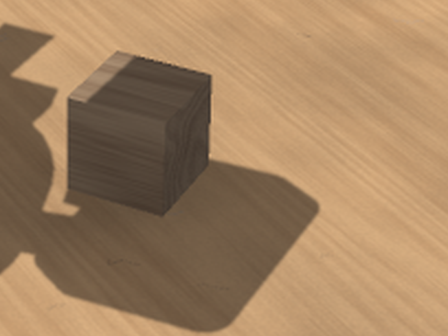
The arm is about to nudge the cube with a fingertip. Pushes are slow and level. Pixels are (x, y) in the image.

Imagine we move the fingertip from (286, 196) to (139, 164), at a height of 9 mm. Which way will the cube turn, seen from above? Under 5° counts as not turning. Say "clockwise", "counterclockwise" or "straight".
clockwise
